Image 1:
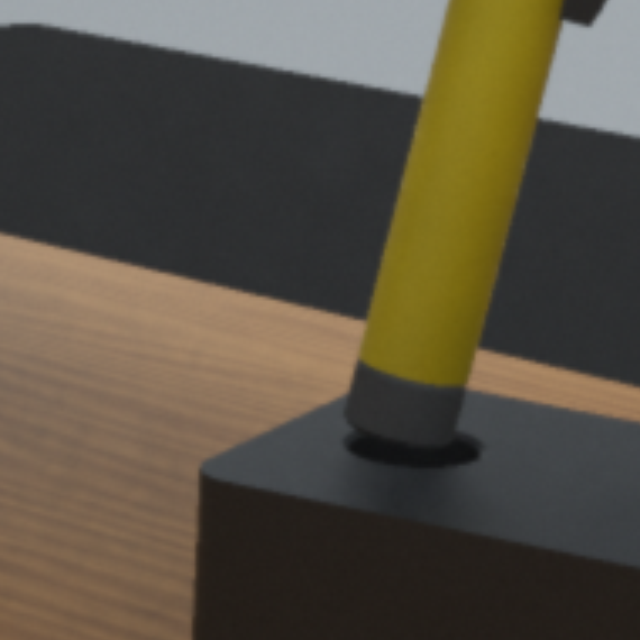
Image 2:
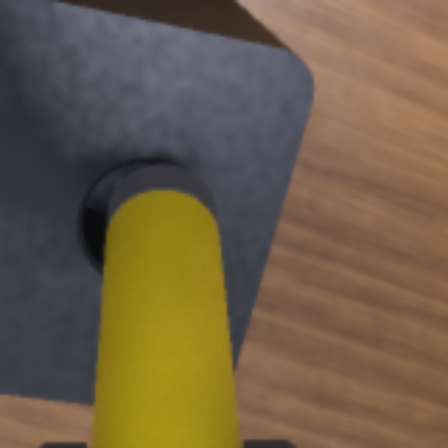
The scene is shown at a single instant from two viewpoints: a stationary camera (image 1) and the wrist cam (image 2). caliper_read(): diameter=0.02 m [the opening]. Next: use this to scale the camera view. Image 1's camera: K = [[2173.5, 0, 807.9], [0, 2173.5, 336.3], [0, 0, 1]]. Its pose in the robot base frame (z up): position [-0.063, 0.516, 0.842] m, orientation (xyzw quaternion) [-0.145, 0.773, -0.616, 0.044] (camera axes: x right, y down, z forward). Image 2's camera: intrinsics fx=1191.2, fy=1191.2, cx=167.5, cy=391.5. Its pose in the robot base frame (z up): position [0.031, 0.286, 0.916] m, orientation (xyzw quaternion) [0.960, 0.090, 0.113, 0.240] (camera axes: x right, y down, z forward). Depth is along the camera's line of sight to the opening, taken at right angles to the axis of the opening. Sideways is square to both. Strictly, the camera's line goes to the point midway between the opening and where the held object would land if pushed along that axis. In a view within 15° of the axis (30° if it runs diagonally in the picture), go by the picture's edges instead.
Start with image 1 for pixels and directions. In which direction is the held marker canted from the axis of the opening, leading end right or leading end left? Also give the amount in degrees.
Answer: 10° left
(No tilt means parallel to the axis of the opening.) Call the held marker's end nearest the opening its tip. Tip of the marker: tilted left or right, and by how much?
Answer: Left by 10°
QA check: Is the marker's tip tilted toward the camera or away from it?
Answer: The tip is tilted 3° toward the camera.
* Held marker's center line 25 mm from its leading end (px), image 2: (163,290)
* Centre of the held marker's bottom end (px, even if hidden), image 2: (162,211)
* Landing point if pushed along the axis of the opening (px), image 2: (159,205)
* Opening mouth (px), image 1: (414,445)
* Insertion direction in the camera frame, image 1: [-0.11, 0.97, 0.24]
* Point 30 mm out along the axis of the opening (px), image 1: (428,253)
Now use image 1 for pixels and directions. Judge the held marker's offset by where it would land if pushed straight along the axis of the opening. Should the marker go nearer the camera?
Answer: No
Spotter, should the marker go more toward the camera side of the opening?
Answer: No
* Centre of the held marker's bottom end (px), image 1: (396,432)
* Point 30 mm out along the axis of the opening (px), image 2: (180,303)
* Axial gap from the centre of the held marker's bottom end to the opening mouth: 2.7 mm
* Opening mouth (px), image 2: (145,224)
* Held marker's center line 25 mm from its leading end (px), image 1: (437,274)
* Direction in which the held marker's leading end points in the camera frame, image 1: [-0.27, 0.95, 0.15]
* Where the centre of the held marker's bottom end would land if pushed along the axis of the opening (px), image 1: (395,449)
